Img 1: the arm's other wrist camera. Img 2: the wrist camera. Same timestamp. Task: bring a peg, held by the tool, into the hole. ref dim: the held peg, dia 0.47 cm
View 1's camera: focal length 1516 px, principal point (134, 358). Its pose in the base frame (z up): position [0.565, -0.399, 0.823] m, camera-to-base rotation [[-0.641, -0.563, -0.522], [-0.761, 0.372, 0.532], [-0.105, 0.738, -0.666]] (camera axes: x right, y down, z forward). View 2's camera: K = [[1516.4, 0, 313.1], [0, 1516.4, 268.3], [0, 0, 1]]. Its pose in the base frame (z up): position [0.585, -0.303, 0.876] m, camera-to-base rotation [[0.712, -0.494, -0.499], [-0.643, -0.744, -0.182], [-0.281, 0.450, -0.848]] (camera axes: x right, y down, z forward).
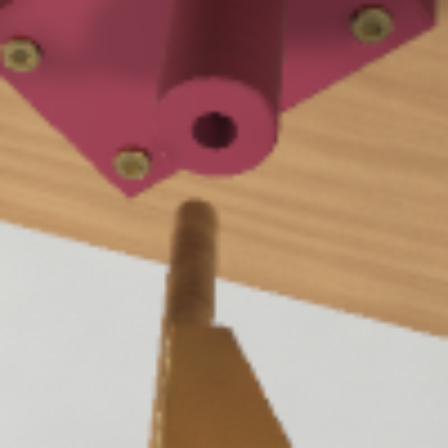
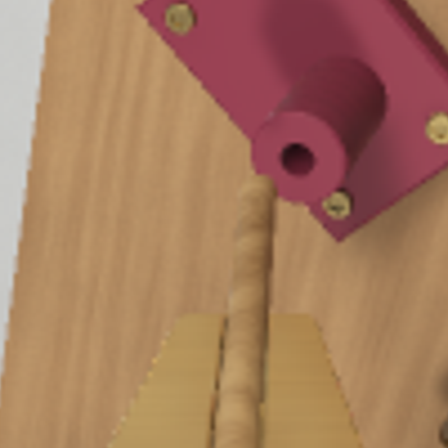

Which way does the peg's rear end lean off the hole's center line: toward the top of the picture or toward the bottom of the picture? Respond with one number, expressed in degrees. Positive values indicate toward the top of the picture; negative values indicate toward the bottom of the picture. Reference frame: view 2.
-1
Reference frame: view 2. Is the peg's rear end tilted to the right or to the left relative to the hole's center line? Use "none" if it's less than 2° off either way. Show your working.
Tip at (258, 189)
50 mm back along its center line: (239, 413)
If it were straight, that would be at (102, 392)
The difference has a component of 131.0 px to the right
At about 9.55 px/mm, that's 131.0 / 9.55 = 13.7 mm
Its rear end leans asin(13.7 / 50) = 16° that way, so its tip points to the left
Final answer: Right
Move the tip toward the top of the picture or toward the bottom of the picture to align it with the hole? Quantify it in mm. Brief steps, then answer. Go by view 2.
Tip at (258, 189), hole at (297, 160)
Gap along the axis ≈ 12.2 mm
Pushed straight in, it lands at (287, 152)
Its miss has a component of 6.5 px toward the top of the picture
Scale that way ≈ 6.82 px/mm
Offset = 6.5 / 6.82 = 1.0 mm
Final answer: 1.0 mm down
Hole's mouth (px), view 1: (214, 131)
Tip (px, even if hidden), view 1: (195, 218)
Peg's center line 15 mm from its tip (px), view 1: (190, 290)
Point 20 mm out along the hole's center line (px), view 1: (200, 262)
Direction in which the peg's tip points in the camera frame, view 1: [0.07, -0.53, 0.85]
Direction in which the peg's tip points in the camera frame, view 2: [0.01, -0.49, 0.87]
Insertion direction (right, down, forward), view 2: [0.28, -0.45, 0.85]
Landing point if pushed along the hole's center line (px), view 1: (204, 140)
